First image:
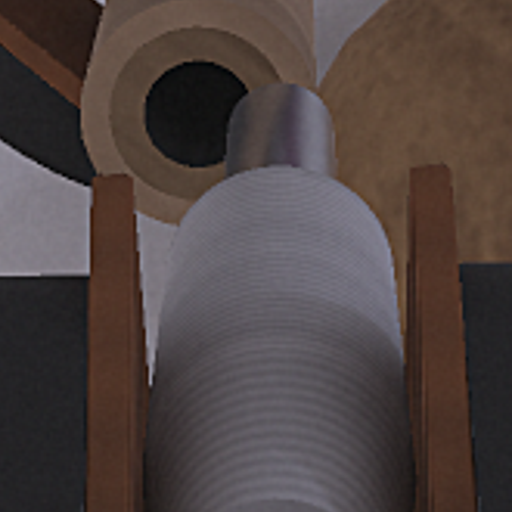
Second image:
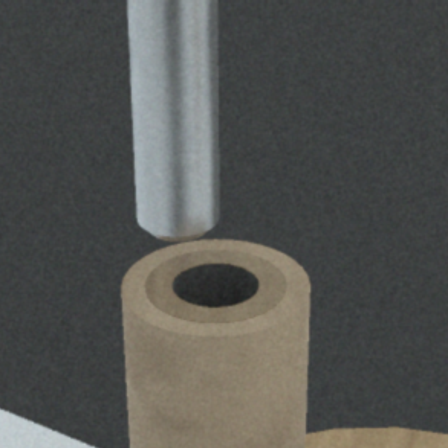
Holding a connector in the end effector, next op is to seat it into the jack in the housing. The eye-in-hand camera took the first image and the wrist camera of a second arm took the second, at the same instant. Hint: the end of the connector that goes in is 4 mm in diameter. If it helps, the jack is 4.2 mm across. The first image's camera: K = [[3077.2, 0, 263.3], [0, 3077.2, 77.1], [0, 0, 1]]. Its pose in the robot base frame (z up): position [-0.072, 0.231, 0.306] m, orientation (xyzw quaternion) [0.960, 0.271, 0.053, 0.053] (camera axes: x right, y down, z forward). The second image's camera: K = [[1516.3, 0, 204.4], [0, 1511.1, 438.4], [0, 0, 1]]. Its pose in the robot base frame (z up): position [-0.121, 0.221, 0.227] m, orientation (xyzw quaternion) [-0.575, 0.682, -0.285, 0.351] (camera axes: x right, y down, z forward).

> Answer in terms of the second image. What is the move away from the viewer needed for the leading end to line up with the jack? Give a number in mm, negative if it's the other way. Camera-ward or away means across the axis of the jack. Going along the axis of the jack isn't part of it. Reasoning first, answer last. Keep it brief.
The second image: leading end at (178, 227), jack at (215, 285)
The first image: leading end at (280, 130), jack at (198, 114)
Let g be the gap along the axis, d the offset away from the second image's camera, and s the offset to the right in the second image
s ≈ -1.7 mm
In the second image it looks 2.8 mm out along the axis: 0.86 g + 0.51 d + 0.01 s = 2.8
In the first image it looks 3.1 mm across the axis (right is positive): 0.86 d - 0.5 s = 3.1
Solving: g = 1.7 mm, d = 2.6 mm
Answer: -2.6

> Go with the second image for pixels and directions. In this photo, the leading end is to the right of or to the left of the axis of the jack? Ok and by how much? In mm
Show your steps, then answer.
Leading end at (178, 227), jack at (215, 285)
Gap along the axis ≈ 1.8 mm
Pushed straight in, it lands at (179, 259)
Its miss has a component of 35.7 px to the left
Scale that way ≈ 20.54 px/mm
Offset = 35.7 / 20.54 = 1.7 mm
Answer: 1.7 mm left
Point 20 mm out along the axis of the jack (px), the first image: (181, 272)
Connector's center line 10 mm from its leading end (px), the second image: (173, 30)
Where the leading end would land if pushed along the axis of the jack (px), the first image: (280, 118)
